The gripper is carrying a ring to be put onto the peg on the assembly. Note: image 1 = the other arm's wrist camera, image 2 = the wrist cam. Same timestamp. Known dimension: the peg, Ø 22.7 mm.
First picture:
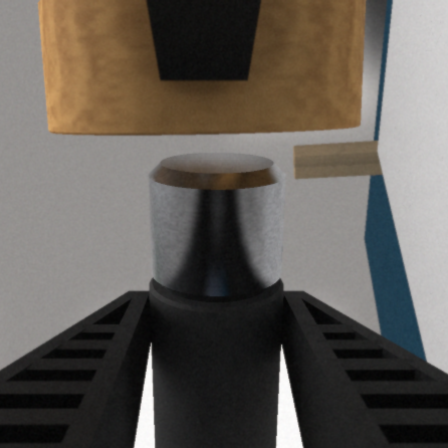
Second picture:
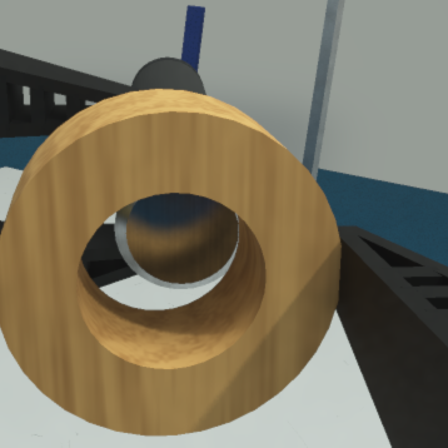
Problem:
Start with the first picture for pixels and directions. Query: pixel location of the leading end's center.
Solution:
[204, 128]
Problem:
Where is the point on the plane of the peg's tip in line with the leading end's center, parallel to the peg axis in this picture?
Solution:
[204, 166]
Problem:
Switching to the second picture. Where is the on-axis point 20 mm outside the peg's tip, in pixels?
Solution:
[188, 288]
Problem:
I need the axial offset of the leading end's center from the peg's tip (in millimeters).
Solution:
6.0 mm
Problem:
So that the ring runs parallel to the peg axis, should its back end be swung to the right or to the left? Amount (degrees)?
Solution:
Left, 5 degrees
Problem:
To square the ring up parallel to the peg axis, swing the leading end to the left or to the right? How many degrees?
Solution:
Right, 5 degrees
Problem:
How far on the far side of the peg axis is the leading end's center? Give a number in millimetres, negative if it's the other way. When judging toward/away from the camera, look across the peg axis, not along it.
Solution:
-2.2
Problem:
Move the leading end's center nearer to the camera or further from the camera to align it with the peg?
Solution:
Further
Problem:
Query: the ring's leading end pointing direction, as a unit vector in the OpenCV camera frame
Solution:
[-0.11, -0.25, 0.96]
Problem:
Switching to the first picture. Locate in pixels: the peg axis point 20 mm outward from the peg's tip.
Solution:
[217, 32]
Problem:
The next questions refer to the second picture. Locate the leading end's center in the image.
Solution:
[159, 236]
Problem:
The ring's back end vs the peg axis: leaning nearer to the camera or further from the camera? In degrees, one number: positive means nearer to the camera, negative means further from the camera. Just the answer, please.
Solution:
1
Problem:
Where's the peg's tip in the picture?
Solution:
[182, 232]
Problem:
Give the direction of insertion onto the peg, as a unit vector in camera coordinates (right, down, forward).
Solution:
[-0.02, -0.27, 0.96]
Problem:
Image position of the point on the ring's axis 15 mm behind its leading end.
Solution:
[170, 277]
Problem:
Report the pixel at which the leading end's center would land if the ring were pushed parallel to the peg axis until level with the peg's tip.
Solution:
[159, 221]
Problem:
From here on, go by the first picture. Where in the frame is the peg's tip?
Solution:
[216, 161]
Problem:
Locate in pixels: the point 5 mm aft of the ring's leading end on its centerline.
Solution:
[204, 94]
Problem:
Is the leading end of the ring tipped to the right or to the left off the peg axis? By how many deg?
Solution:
Right, 1 degree
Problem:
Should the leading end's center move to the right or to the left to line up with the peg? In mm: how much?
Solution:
Right, 2.0 mm
